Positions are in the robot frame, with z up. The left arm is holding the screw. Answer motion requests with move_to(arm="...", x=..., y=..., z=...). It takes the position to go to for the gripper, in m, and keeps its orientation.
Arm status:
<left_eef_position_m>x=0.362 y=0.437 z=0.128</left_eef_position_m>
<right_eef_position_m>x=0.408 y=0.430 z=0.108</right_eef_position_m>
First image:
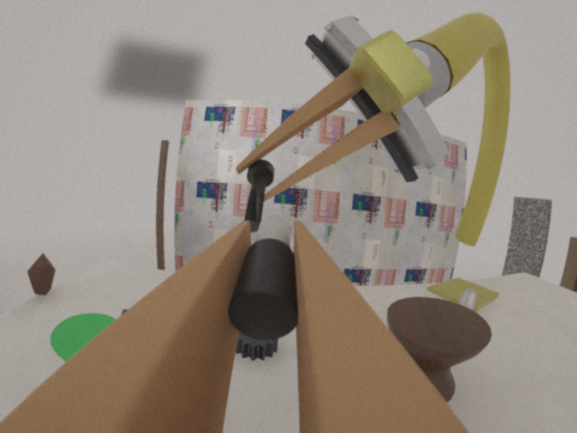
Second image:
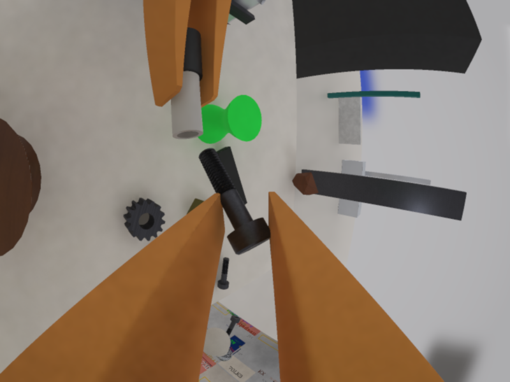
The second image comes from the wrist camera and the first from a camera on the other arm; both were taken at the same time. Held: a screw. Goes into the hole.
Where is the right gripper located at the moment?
x=0.408 y=0.430 z=0.108

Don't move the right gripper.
move_to(arm="right", x=0.408, y=0.430, z=0.108)
